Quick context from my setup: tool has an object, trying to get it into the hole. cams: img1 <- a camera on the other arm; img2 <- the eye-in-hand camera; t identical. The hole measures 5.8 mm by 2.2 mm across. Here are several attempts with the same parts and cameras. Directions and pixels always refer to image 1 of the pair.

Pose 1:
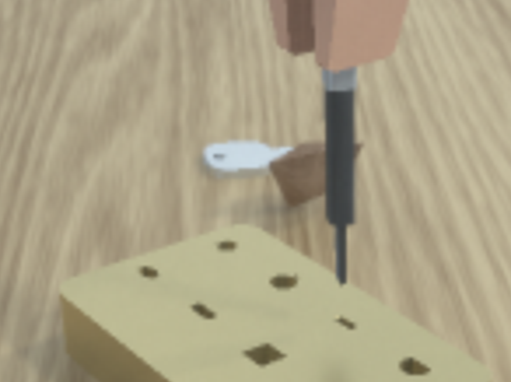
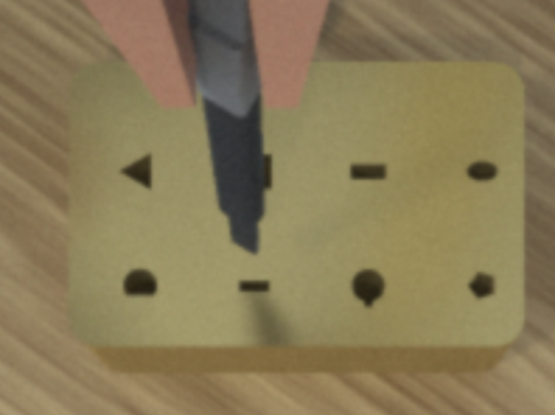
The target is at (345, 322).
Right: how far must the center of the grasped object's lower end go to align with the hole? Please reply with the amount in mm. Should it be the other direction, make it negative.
1

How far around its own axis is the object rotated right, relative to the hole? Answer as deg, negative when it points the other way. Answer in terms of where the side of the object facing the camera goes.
-29

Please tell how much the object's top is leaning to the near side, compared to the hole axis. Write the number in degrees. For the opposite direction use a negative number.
-3

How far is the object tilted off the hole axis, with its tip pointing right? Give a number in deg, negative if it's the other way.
2

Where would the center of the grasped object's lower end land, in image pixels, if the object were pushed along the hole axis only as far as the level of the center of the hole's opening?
(339, 326)

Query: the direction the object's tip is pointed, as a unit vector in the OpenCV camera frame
[0.02, 0.86, 0.51]

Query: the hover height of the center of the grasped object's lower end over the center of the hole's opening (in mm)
11 mm

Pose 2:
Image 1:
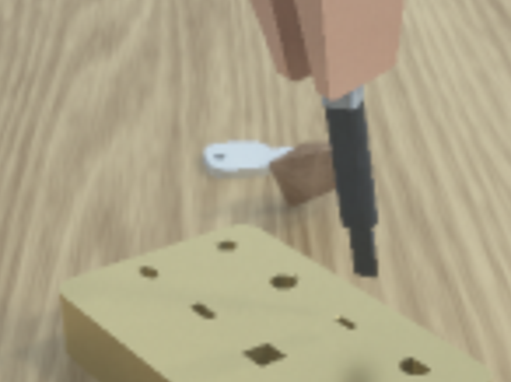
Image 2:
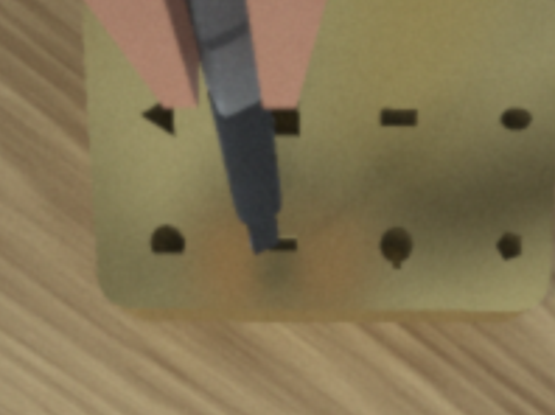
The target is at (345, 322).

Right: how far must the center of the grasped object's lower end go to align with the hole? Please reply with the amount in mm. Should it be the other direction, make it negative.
-4

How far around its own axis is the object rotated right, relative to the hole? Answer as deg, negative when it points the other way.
27

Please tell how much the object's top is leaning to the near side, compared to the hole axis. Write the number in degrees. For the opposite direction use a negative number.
9

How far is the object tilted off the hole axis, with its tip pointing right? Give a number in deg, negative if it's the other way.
9

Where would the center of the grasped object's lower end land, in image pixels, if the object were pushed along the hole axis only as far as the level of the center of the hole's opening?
(364, 322)

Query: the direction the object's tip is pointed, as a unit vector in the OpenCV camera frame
[0.14, 0.73, 0.67]

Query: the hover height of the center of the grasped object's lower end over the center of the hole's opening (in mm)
12 mm

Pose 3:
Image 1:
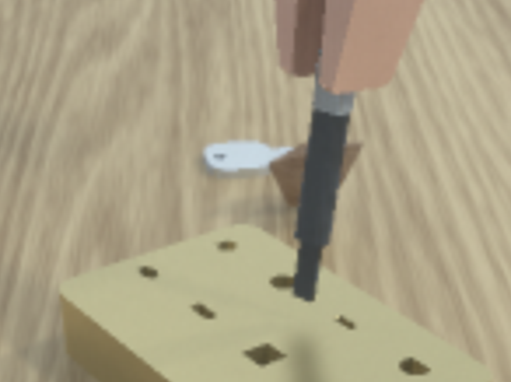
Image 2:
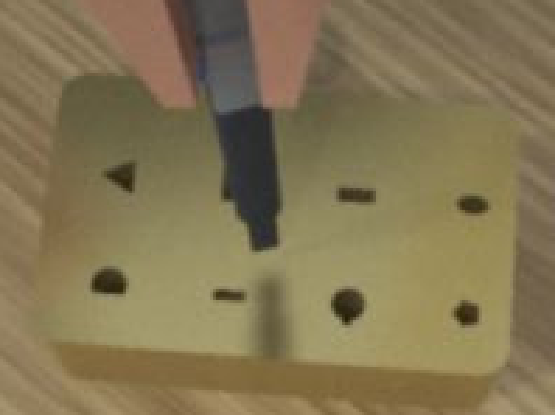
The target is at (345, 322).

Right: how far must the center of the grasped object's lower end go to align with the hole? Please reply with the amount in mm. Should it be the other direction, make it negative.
9

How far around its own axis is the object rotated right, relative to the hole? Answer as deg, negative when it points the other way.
20

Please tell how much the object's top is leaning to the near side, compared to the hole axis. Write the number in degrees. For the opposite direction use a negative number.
-5

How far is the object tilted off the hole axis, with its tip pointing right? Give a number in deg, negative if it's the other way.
-7

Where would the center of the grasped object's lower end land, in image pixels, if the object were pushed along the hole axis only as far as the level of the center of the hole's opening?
(302, 319)

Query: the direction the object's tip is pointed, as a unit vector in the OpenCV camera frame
[-0.14, 0.86, 0.48]

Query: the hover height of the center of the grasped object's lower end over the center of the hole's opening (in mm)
5 mm

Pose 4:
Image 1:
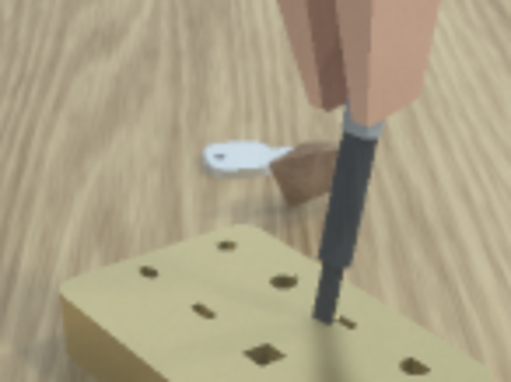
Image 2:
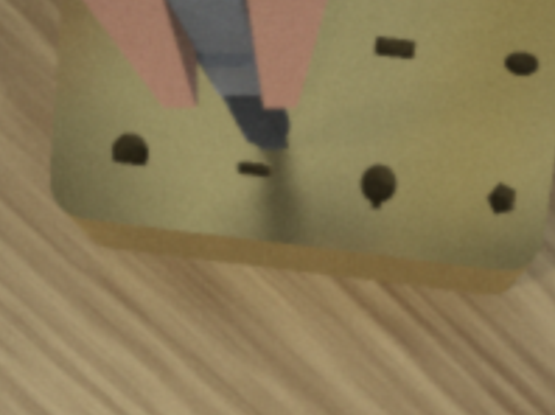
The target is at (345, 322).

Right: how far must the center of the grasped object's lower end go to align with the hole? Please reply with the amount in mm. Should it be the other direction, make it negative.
5

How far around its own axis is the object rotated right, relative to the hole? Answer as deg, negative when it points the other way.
7

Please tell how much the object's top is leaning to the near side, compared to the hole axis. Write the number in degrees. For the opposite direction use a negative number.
-8

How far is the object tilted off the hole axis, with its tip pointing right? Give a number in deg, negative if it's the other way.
-9

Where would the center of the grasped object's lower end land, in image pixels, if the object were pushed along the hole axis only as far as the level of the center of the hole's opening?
(322, 322)

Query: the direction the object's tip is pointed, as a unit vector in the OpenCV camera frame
[-0.18, 0.89, 0.43]

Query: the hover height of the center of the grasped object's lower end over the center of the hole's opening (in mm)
0 mm
